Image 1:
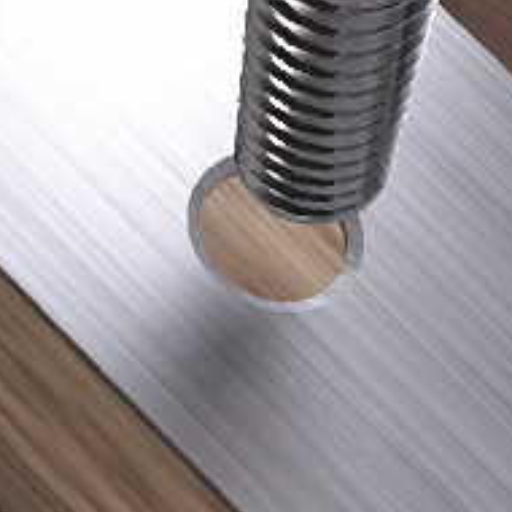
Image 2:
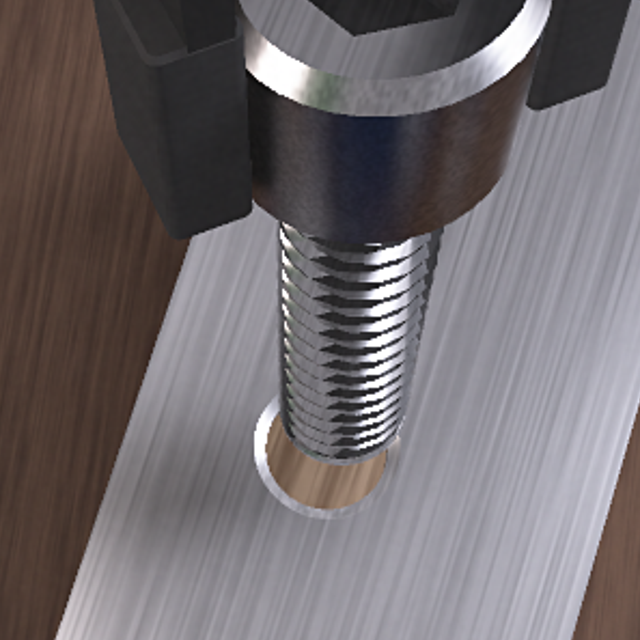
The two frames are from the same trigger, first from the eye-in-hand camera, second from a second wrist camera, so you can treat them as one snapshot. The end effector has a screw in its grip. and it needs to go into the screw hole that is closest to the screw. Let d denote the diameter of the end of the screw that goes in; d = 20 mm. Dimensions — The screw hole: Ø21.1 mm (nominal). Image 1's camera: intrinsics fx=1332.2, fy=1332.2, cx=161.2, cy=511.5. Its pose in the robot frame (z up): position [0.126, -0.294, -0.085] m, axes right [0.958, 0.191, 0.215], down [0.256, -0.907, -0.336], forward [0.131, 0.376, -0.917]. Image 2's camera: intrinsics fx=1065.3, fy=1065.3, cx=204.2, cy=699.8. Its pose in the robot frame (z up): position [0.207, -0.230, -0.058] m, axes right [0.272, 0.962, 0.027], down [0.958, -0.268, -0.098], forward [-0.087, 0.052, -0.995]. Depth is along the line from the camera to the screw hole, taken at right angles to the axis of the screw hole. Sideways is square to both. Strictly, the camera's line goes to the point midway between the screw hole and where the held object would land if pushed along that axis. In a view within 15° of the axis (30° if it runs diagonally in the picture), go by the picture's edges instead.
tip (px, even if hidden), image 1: (312, 160)
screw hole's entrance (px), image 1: (276, 228)
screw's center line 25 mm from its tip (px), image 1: (336, 22)
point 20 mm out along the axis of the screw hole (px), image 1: (324, 142)
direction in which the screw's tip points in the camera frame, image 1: [0.00, 0.34, 0.94]
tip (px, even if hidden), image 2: (342, 412)
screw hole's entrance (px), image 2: (327, 447)
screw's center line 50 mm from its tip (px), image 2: (364, 167)
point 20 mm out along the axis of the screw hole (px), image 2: (345, 403)
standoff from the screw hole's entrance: 15.8 mm
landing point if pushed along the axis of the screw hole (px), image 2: (327, 446)
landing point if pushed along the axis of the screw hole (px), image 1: (275, 227)
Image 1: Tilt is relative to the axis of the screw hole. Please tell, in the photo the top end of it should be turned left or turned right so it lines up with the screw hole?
right
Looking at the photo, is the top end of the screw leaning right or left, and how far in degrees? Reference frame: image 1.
Left, 11°
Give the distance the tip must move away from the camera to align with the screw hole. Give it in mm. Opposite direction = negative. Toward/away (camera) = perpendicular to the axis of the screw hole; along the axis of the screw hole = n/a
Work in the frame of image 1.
-0.1
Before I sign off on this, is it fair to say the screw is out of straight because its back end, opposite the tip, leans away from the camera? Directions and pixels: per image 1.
No
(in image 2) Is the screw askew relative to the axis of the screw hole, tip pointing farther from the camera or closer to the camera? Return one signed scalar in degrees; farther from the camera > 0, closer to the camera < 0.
-8
